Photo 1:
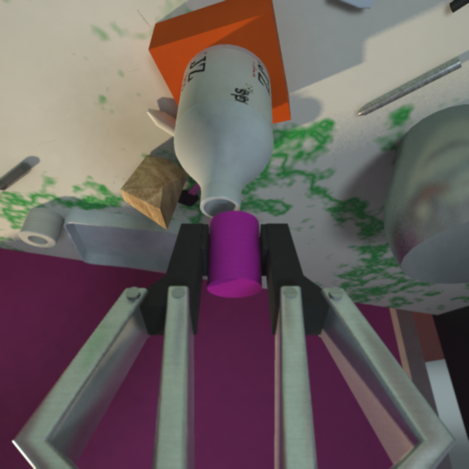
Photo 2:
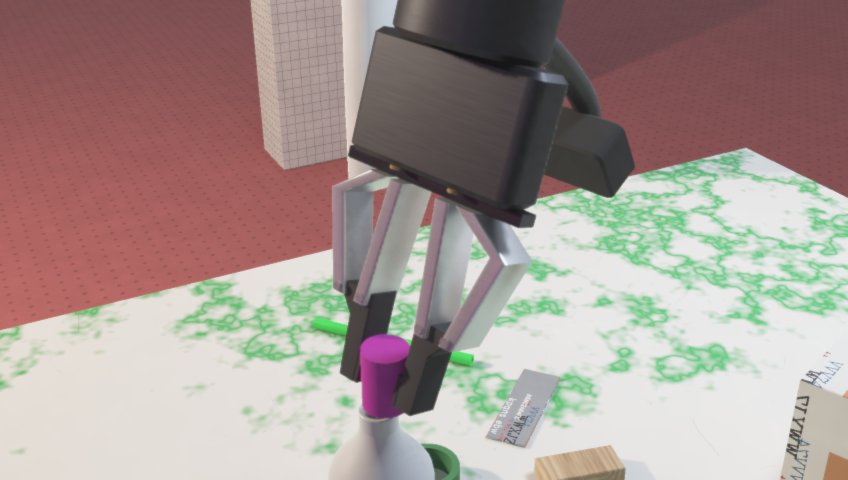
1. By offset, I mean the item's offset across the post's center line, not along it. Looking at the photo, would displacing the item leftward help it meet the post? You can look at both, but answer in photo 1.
Yes
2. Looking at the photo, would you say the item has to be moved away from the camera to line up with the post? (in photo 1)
No
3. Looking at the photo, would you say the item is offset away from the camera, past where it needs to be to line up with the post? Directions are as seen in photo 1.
Yes
